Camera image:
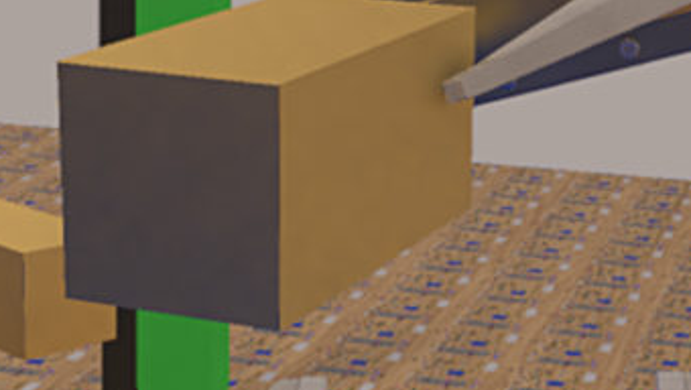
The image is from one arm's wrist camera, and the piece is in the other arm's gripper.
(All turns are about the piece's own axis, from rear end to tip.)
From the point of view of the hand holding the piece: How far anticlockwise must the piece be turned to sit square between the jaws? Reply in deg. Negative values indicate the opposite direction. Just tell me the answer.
-19.0
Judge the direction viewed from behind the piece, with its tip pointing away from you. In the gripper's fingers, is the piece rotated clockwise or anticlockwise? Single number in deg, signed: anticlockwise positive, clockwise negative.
19.0
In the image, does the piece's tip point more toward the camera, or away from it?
toward
